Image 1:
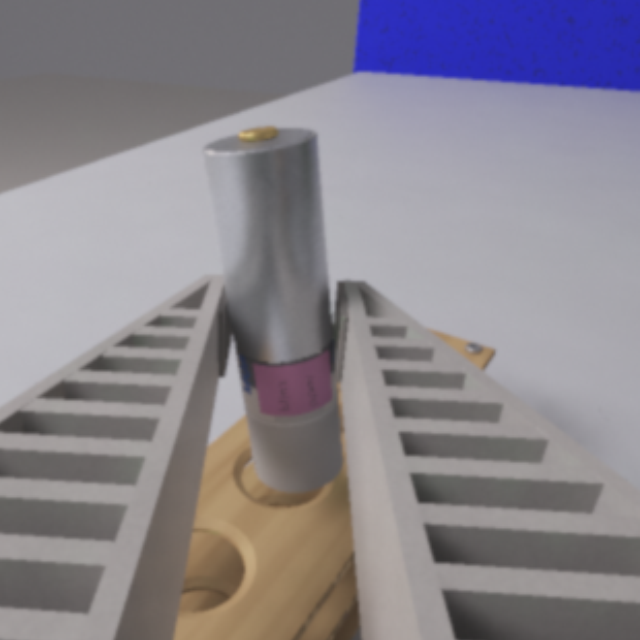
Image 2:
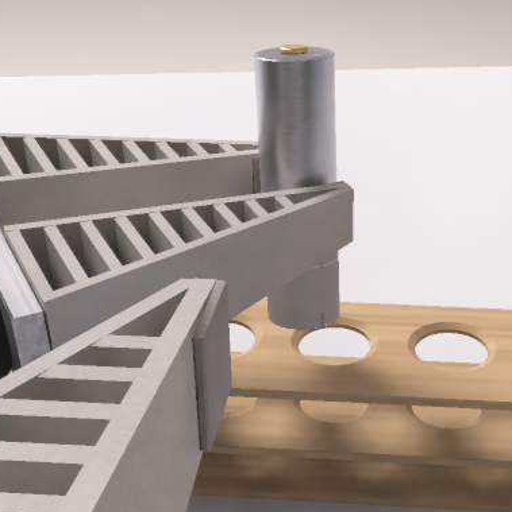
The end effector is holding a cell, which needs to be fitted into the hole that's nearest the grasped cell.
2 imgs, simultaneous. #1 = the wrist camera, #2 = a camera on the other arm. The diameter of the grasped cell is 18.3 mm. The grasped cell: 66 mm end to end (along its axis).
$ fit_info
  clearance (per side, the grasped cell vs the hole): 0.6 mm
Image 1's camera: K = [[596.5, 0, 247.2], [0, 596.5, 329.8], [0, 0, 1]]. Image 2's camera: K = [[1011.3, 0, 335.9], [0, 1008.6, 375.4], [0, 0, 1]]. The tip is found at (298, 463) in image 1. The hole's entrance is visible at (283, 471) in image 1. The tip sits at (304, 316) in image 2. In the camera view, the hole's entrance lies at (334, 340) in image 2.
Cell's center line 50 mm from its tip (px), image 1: (270, 229)
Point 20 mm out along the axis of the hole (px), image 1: (287, 402)
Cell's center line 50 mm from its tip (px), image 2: (296, 119)
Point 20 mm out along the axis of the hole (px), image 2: (334, 275)
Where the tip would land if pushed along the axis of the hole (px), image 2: (304, 355)
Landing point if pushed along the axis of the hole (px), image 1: (295, 506)
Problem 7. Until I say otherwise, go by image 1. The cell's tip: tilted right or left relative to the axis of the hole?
Right
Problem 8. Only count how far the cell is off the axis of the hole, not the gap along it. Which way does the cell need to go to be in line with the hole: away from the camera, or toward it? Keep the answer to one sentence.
It needs to go away from the camera.
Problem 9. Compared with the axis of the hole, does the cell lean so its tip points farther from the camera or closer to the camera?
Closer
